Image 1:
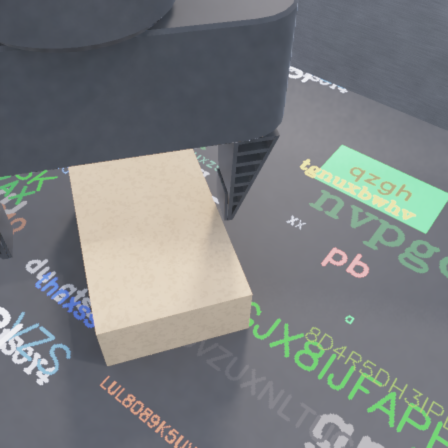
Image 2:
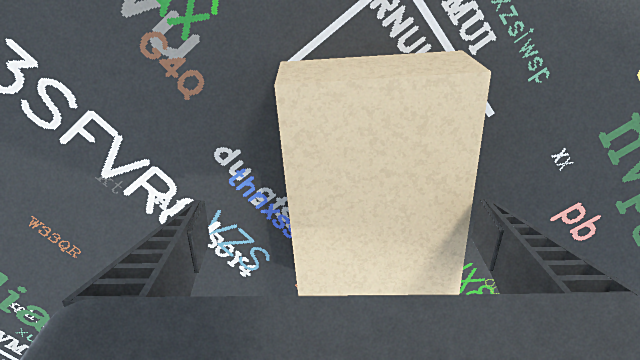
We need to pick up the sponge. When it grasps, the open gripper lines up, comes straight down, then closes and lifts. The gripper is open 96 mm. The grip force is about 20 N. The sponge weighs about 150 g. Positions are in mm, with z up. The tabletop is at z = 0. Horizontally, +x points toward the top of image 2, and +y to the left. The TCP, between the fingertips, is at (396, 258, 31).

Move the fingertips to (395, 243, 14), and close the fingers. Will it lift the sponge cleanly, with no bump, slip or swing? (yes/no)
yes

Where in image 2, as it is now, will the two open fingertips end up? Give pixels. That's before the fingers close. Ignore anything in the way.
(257, 197) and (498, 196)

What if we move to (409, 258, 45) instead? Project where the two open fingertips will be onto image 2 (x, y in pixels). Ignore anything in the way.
(192, 212) and (497, 211)

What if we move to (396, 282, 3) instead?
(165, 180) and (395, 179)
